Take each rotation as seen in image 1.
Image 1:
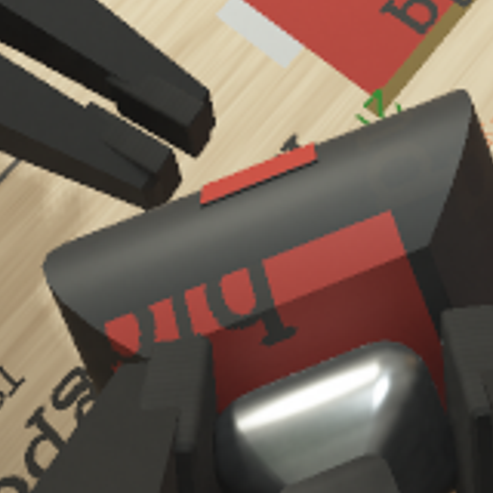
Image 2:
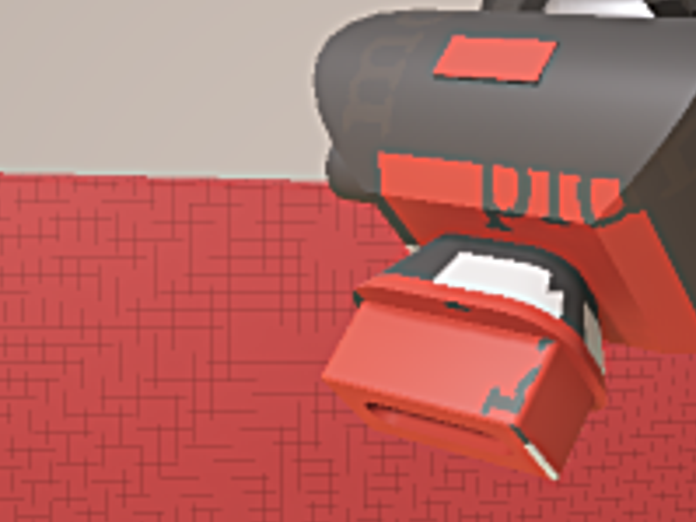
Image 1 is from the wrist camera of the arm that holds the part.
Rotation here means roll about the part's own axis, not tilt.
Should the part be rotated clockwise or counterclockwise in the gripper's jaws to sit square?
Clockwise
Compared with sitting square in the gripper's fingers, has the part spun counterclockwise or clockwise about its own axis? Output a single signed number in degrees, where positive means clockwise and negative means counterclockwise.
-16
